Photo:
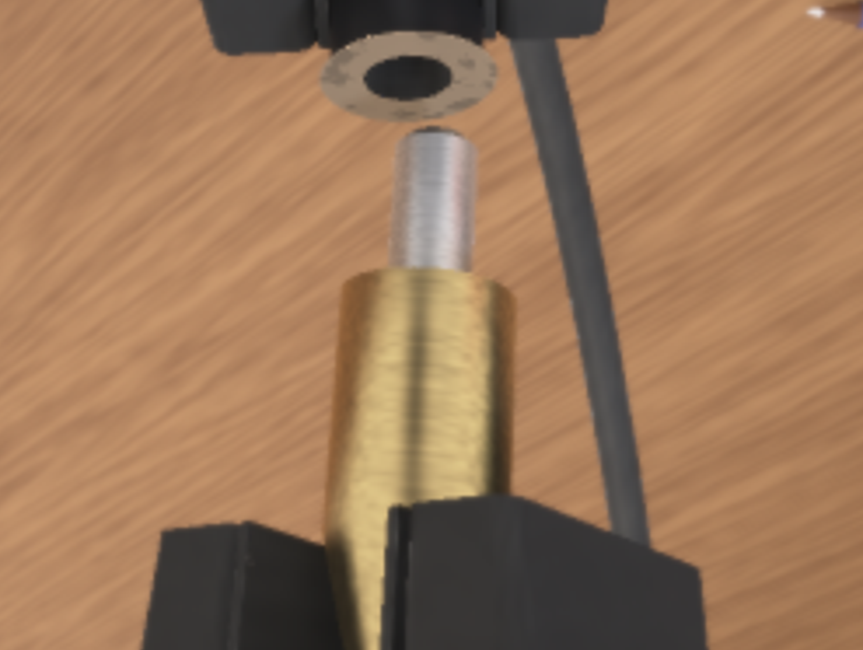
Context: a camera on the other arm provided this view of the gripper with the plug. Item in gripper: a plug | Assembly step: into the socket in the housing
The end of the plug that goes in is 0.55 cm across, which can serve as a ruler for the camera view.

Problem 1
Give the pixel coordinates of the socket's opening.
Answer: (408, 78)

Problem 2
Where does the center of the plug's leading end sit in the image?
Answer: (436, 138)

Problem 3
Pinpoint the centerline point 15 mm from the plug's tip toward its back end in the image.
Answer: (425, 359)

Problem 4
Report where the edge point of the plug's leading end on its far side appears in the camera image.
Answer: (437, 150)

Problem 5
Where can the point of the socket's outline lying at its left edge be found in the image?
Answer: (363, 80)

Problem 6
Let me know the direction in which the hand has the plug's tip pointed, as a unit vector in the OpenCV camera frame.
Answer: [0.09, -0.86, 0.50]

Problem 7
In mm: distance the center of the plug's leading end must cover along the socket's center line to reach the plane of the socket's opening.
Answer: 3.2 mm

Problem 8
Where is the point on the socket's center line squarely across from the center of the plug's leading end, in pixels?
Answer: (410, 120)

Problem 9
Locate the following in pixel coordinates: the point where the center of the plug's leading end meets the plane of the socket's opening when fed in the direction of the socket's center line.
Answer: (434, 96)

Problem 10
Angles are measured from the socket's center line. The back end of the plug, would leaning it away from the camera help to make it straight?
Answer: No

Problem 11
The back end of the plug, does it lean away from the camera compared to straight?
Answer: Yes

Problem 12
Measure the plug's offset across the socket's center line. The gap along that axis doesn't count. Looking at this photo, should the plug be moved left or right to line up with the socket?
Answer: It should be moved left.

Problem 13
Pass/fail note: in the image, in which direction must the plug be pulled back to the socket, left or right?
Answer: Left

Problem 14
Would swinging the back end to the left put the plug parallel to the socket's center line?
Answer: no

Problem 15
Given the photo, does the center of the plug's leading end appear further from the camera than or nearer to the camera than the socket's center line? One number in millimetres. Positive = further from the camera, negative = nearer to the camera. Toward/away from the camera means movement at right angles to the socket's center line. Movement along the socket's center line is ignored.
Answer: 2.7

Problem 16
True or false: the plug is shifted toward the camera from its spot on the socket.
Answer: False
